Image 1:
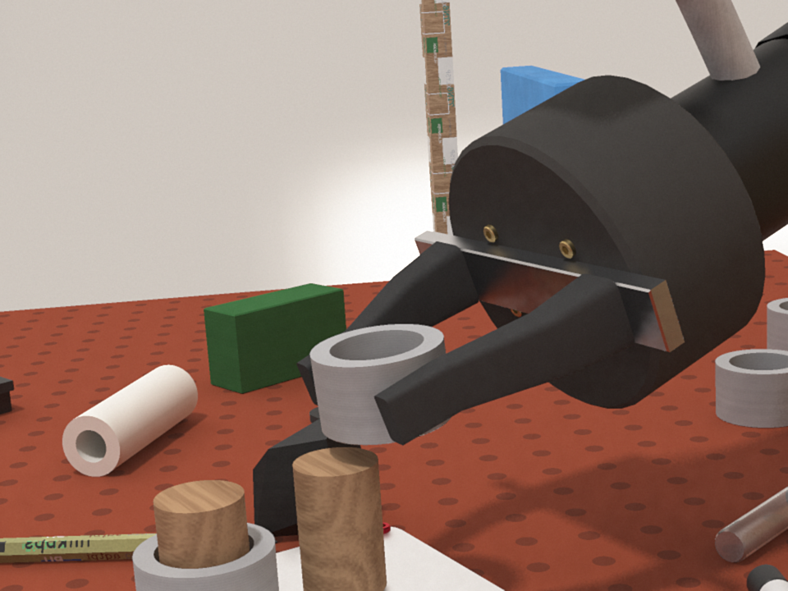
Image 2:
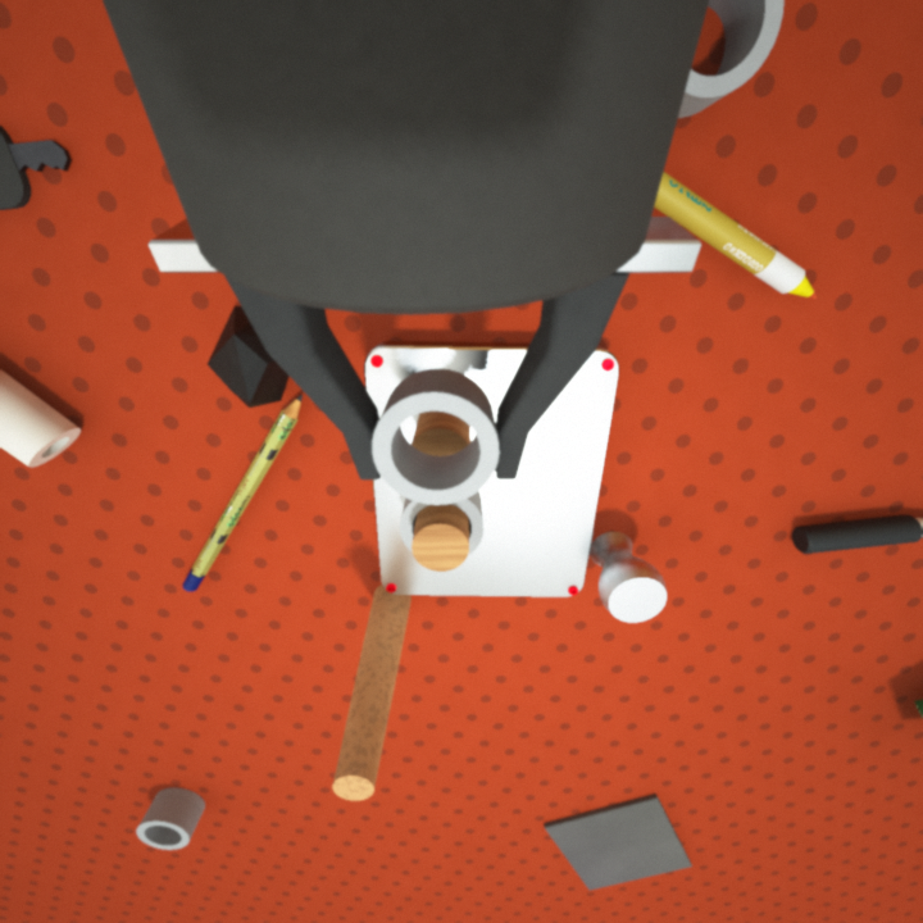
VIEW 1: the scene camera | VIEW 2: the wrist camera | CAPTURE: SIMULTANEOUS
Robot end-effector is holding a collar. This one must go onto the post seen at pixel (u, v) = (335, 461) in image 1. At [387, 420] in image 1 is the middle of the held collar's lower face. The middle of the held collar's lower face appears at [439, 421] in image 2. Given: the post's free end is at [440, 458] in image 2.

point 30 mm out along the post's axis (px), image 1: [326, 346]
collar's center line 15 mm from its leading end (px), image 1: [379, 364]
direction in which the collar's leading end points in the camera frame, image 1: [0.13, 0.96, 0.25]
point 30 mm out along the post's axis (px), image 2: [435, 502]
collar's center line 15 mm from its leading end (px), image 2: [436, 443]
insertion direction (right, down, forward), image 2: [0.00, -0.41, 0.91]
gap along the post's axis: 7.5 mm
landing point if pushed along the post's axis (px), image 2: [440, 414]
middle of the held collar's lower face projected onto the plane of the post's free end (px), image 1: [389, 447]

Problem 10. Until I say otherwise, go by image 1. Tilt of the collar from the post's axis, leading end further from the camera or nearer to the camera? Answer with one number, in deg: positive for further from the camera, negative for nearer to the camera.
2

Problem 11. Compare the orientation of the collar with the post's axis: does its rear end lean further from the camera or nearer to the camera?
nearer

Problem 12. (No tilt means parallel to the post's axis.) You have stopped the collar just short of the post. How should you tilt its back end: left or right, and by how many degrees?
Right, 4°

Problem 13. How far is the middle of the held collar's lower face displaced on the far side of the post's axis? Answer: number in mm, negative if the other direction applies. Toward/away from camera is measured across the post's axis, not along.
7.2
